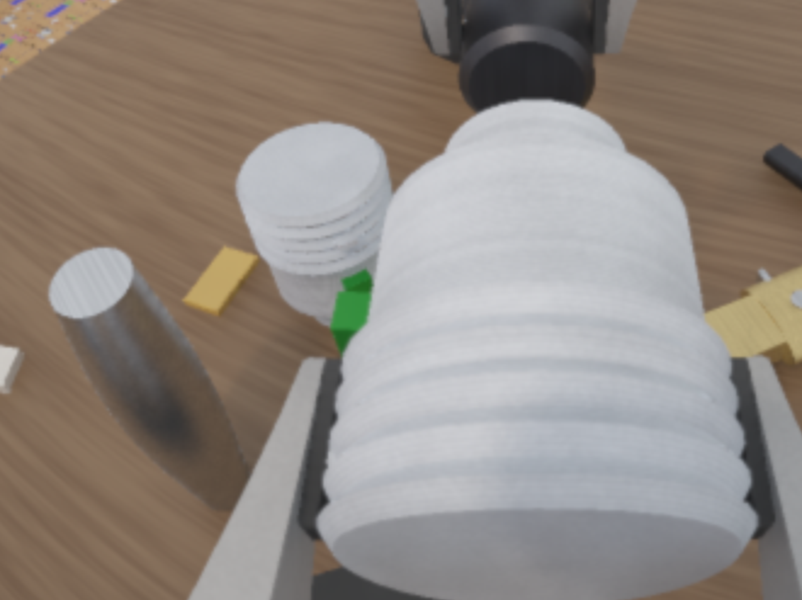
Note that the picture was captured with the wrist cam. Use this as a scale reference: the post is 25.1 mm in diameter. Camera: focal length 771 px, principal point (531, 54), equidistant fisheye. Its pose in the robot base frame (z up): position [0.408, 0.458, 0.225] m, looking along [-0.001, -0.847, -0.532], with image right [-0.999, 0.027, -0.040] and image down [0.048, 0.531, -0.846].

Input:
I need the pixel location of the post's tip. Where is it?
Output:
(526, 88)
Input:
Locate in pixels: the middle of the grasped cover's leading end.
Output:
(535, 168)
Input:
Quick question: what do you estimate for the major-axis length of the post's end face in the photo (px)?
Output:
116 px
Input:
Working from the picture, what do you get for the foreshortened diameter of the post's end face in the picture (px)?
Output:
89 px
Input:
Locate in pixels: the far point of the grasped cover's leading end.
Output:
(535, 227)
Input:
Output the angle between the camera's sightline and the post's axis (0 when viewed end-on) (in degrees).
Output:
40°
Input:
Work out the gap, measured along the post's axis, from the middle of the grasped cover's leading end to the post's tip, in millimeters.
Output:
16.3 mm
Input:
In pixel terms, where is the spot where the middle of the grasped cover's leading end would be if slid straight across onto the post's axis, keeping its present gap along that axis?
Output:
(526, 151)
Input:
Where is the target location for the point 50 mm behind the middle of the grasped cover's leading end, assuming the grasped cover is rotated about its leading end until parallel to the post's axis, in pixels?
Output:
(536, 447)
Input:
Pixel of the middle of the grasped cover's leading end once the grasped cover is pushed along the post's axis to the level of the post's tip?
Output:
(535, 104)
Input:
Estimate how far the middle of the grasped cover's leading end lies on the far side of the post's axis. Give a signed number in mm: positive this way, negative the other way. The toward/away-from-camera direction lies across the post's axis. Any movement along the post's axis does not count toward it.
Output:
4.0
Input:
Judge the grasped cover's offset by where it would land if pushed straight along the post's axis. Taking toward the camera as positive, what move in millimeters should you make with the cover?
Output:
4.0 mm
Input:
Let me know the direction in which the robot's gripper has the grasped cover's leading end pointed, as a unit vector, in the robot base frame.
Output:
[-0.03, -1.00, 0.09]
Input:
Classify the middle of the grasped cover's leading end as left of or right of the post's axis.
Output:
right
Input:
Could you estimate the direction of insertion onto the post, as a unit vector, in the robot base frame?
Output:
[-0.03, -1.00, 0.09]
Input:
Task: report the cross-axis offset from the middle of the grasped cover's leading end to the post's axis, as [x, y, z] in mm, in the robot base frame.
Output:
[1.4, 0.3, 4.0]
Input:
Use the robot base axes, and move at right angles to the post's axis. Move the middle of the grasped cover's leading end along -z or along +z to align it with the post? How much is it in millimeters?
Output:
+z, 4.0 mm
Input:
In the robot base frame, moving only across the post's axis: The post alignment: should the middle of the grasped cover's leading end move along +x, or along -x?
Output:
+x
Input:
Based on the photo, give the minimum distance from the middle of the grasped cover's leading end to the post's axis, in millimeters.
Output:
4.3 mm
